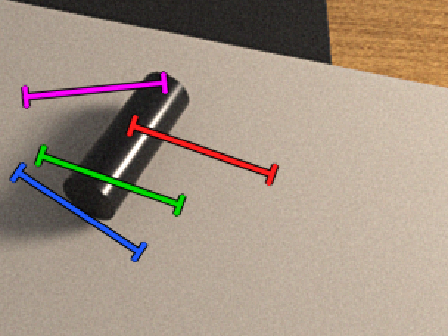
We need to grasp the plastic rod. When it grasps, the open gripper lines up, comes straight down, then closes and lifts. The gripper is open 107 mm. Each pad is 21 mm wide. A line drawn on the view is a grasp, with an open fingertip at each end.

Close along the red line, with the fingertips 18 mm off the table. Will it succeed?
No
